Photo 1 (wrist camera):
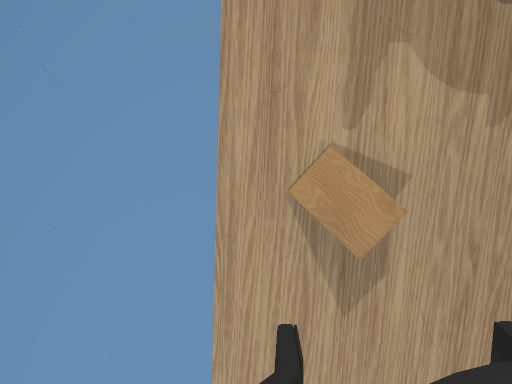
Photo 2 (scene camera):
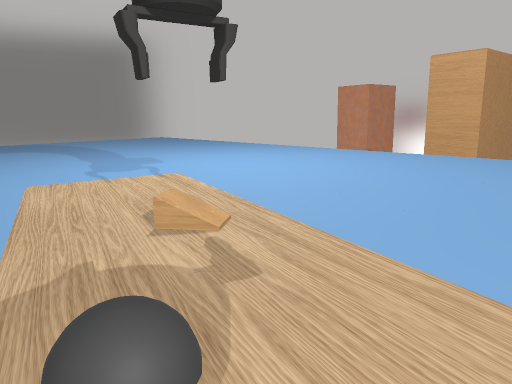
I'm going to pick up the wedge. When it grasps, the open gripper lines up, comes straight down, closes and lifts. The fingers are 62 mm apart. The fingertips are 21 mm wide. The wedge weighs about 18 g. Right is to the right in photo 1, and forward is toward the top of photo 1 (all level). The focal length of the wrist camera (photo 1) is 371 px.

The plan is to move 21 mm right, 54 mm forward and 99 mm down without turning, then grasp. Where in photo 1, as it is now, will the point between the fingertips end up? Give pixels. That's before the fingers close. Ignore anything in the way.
(373, 159)

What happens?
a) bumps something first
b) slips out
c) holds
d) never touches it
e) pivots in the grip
d
